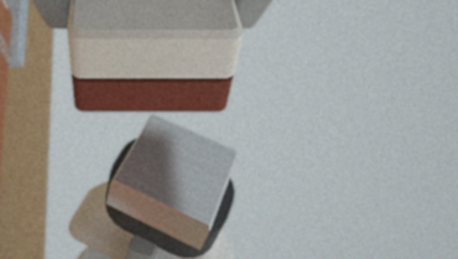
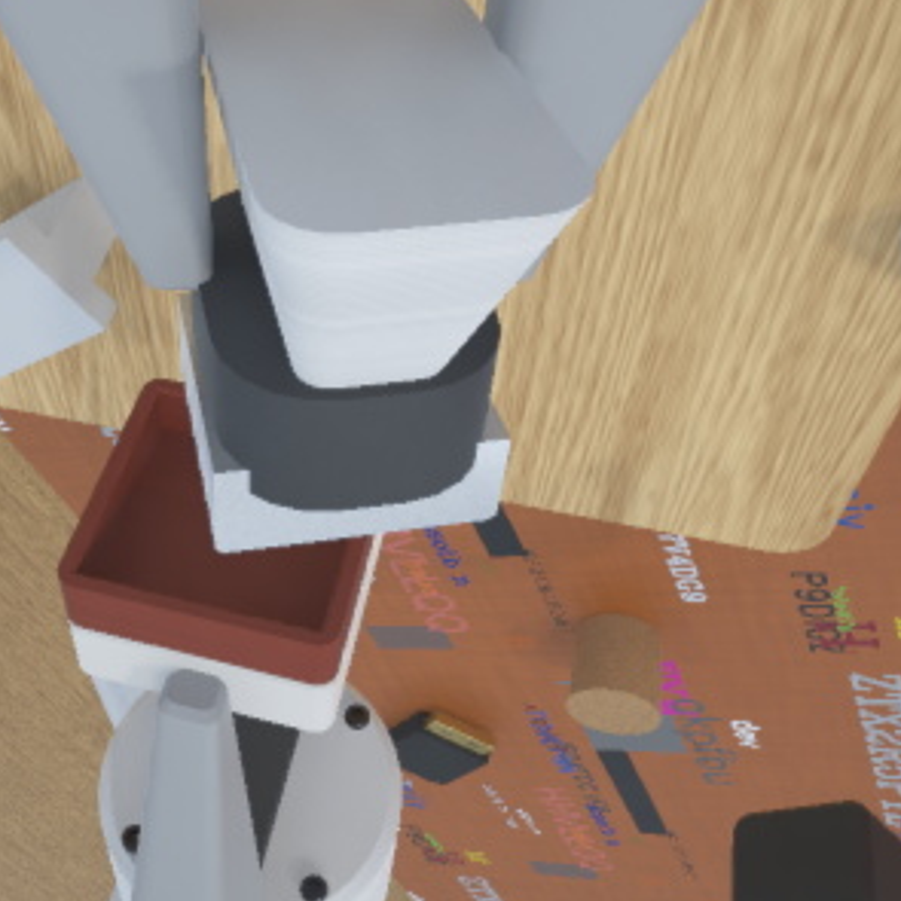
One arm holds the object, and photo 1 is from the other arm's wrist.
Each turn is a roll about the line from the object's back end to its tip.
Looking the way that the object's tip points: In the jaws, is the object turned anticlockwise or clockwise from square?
anticlockwise
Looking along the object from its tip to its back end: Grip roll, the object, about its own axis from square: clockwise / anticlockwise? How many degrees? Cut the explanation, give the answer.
clockwise, 9.1°
